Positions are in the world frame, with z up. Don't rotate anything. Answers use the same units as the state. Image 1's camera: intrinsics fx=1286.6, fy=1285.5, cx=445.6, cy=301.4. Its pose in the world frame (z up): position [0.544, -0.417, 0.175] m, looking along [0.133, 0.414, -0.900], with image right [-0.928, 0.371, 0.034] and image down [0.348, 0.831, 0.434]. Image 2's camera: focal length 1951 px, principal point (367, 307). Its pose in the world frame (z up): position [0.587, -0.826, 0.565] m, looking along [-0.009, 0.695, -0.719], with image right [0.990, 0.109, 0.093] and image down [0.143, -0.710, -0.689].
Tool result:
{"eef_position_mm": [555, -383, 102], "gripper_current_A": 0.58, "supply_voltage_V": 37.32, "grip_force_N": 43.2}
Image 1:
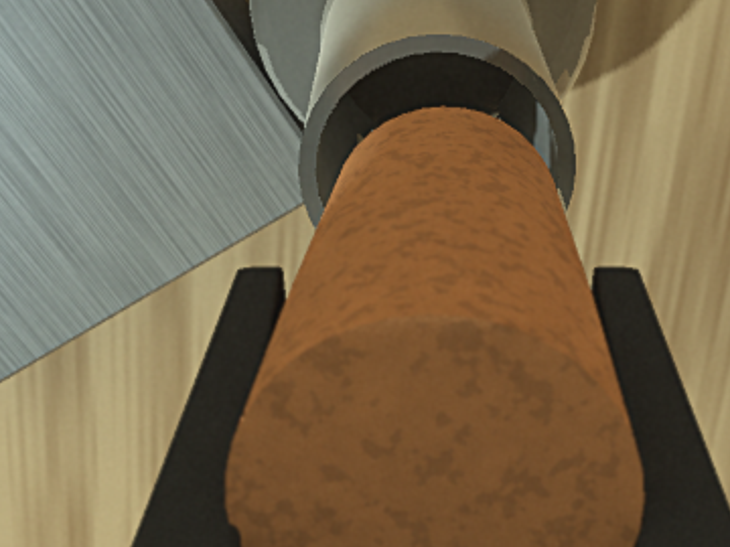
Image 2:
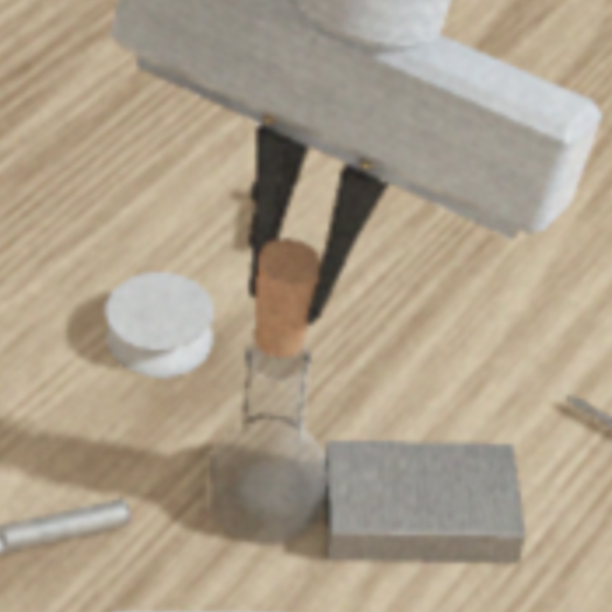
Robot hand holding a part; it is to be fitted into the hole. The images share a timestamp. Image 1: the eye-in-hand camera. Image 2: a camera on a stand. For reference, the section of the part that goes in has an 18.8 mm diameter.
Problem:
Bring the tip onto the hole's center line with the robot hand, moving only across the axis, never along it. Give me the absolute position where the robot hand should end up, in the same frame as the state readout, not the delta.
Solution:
[555, -383, 102]
